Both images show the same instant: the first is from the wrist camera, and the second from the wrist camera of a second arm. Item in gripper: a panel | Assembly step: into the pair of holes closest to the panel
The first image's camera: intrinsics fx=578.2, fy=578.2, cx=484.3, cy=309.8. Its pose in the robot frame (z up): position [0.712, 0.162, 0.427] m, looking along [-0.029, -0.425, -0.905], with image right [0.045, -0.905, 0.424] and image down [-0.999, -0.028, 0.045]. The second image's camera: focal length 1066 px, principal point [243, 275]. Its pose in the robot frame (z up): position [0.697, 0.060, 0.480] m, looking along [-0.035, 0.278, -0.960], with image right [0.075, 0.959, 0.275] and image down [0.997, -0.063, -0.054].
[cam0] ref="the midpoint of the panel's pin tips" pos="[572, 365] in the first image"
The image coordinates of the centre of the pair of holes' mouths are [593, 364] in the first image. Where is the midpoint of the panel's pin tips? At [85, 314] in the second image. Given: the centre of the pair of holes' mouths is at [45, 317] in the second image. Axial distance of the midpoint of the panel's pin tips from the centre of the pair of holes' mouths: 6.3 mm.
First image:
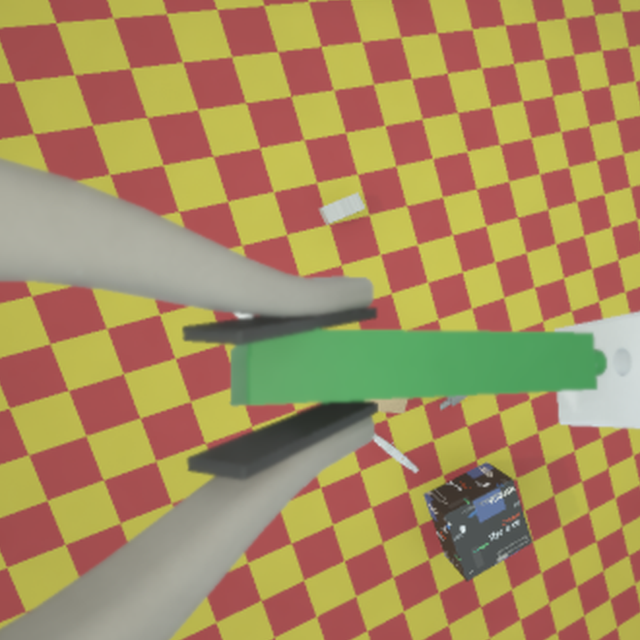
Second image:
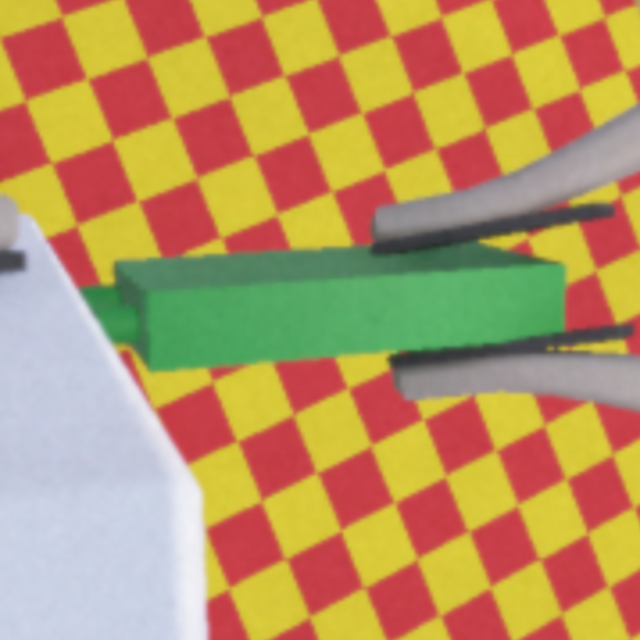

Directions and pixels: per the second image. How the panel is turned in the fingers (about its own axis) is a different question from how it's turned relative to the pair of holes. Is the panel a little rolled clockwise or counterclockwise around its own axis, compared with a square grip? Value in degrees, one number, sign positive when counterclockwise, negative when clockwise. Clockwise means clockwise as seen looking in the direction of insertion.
13.5

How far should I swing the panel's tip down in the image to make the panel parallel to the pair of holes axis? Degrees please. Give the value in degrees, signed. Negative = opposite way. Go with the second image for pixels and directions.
0.0

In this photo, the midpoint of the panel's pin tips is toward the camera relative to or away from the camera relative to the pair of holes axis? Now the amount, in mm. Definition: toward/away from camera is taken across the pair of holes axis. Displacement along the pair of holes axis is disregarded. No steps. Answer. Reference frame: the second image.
0.0 mm

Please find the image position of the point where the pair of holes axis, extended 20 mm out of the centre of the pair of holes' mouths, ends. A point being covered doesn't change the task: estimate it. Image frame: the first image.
[524, 366]

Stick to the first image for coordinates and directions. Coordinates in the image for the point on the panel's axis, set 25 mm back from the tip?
[481, 367]

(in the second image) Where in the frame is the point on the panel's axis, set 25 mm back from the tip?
[237, 303]

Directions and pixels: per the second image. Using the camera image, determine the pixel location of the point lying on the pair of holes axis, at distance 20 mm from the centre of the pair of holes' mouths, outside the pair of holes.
[169, 308]

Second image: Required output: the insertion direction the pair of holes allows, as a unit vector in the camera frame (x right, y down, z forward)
[-0.97, 0.06, -0.24]

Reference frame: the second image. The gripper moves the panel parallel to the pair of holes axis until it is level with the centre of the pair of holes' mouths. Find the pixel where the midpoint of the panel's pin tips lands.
[45, 317]

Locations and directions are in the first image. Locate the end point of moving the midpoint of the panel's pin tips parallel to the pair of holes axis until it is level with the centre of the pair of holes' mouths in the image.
[593, 365]
